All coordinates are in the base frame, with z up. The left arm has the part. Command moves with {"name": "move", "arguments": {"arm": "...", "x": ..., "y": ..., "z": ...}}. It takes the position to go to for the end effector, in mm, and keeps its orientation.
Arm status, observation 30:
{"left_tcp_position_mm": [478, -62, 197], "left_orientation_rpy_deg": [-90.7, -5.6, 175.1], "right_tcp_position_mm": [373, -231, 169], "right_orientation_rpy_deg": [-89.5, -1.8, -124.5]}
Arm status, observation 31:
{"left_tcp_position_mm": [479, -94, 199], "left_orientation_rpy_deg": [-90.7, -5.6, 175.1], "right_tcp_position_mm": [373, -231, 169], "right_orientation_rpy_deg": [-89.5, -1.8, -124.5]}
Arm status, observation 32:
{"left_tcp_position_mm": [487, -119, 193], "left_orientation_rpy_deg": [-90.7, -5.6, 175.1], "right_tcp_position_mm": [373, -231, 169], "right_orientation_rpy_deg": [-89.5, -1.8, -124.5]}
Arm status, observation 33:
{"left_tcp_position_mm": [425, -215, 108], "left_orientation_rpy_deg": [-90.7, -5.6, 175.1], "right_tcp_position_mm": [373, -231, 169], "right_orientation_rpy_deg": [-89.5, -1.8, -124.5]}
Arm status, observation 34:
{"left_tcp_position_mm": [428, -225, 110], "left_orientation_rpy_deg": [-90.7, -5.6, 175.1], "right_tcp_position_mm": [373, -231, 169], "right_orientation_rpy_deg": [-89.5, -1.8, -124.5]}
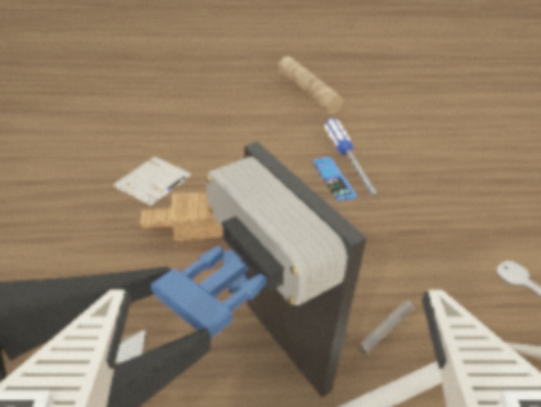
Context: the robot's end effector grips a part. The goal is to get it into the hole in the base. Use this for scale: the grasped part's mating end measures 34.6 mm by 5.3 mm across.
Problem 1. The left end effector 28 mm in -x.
{"name": "move", "arguments": {"arm": "left", "x": 400, "y": -225, "z": 110}}
